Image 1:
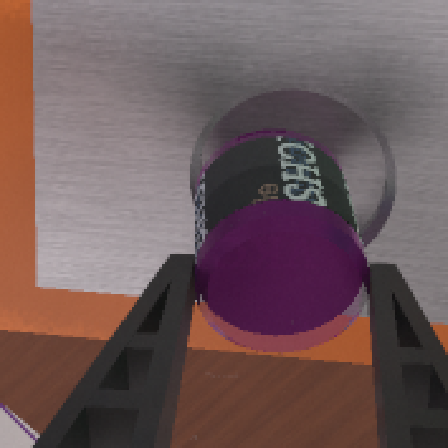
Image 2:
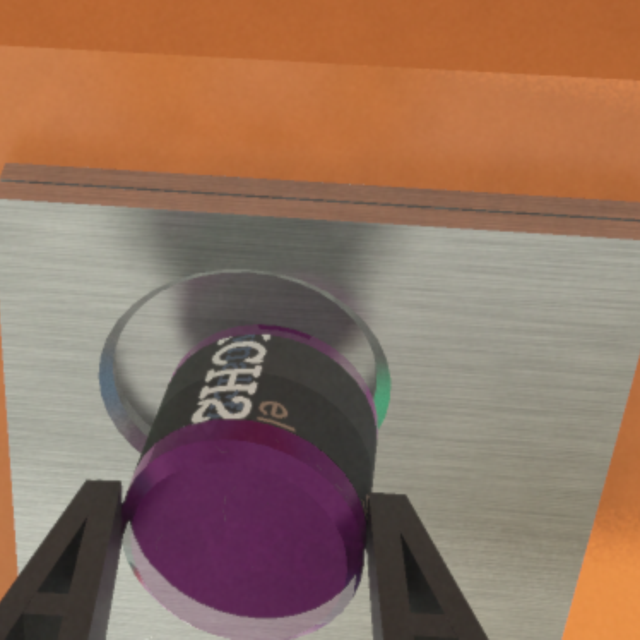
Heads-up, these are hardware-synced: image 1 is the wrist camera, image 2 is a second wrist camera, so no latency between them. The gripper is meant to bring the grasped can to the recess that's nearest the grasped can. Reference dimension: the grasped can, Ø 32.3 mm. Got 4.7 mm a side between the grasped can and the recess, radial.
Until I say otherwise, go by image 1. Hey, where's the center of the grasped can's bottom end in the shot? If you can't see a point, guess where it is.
(270,188)

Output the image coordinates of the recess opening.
(291,181)

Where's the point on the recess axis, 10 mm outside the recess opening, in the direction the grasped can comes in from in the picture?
(290,202)

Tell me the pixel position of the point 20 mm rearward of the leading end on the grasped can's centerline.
(278,249)

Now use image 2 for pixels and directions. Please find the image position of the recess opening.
(243,386)

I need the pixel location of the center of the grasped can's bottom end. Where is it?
(271,410)

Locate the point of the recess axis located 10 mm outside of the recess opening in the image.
(240,433)

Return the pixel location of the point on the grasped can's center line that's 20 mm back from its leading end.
(251,493)

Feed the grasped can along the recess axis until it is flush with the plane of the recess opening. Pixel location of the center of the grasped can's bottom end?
(272,389)

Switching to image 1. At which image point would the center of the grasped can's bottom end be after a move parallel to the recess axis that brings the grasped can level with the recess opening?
(271,179)

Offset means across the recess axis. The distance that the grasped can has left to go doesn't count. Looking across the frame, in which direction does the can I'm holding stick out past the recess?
To the left.

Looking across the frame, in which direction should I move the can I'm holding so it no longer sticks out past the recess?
To the right.

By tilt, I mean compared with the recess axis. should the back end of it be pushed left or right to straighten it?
left

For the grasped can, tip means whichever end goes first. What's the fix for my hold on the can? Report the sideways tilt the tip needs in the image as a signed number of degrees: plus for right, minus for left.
7.5°

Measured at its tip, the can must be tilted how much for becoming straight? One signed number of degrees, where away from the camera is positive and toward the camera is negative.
+8.6°

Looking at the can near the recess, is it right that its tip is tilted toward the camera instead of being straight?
Yes

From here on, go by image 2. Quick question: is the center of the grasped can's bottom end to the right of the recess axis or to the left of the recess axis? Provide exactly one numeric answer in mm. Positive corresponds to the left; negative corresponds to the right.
-4.6

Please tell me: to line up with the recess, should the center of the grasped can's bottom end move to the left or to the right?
Left

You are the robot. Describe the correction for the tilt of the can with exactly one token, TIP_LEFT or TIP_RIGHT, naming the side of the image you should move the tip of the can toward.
TIP_LEFT

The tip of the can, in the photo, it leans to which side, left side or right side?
right
